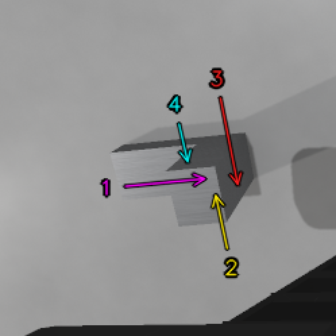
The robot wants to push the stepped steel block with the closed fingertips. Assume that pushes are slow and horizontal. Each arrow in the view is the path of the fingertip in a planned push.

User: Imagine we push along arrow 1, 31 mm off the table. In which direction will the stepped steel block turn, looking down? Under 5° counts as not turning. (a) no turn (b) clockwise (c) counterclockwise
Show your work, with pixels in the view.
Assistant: The push goes from [125, 186] to [204, 178].
In the view, it goes mostly right.
The center of mass is at [196, 172]. Projected to the push's height, it's at [188, 180].
The push's line passes through the center of mass.
Pushing right, through the center of mass, slides it with almost no turn.
Answer: a
